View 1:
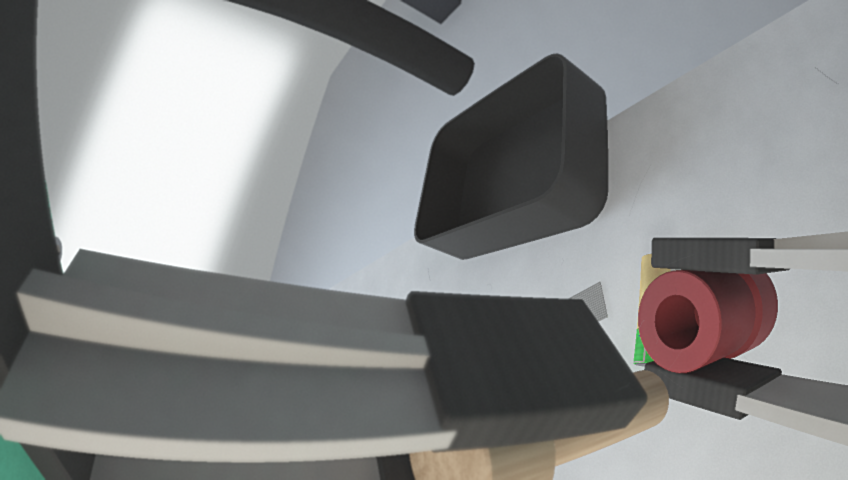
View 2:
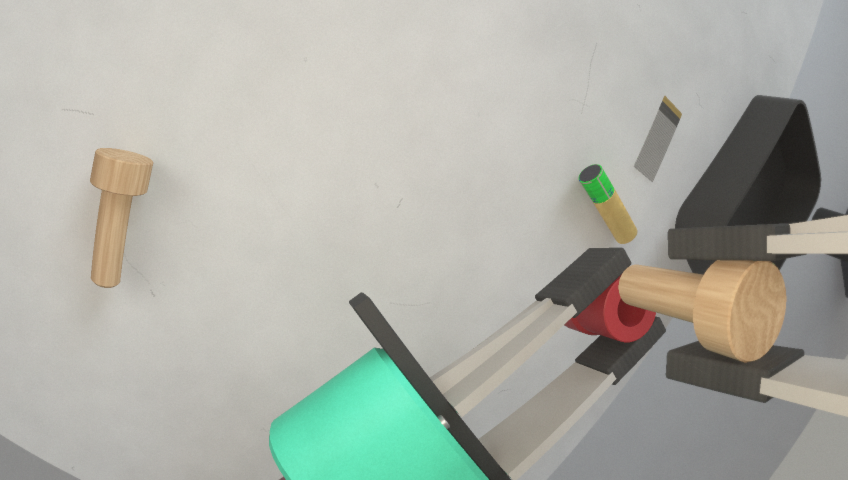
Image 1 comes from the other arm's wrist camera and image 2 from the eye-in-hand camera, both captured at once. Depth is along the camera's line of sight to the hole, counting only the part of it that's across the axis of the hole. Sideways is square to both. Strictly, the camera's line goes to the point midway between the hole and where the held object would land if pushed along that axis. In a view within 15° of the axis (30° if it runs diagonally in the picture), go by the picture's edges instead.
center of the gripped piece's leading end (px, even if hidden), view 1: [647, 397]
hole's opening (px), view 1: [676, 322]
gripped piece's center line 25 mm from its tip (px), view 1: [573, 423]
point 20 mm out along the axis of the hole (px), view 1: [627, 334]
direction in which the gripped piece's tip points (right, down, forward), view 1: [0.88, 0.05, 0.48]
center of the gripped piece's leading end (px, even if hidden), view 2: [632, 284]
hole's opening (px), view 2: [632, 308]
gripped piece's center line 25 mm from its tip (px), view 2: [683, 295]
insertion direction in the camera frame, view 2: [-0.21, 0.02, 0.98]
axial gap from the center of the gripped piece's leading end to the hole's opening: 14.4 mm
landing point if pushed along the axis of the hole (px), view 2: [608, 281]
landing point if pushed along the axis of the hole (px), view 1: [680, 383]
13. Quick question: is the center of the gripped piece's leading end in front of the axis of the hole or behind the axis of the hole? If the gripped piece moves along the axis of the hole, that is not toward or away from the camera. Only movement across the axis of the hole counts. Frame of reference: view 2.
in front
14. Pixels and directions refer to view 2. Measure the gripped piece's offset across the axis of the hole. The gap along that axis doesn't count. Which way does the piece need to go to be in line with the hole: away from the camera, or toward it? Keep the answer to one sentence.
It needs to go away from the camera.
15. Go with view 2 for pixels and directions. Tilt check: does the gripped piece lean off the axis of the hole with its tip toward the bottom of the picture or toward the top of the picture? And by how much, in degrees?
3 deg up
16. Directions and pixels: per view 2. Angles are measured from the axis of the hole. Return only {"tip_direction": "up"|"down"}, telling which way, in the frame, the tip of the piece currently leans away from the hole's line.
{"tip_direction": "up"}
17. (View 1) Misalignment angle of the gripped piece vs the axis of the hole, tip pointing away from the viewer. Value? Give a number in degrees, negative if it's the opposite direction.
3
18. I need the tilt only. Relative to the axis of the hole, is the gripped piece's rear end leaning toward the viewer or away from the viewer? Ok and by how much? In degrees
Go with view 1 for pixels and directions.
3 deg toward
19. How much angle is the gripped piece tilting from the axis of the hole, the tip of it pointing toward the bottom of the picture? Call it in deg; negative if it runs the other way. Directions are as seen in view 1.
1
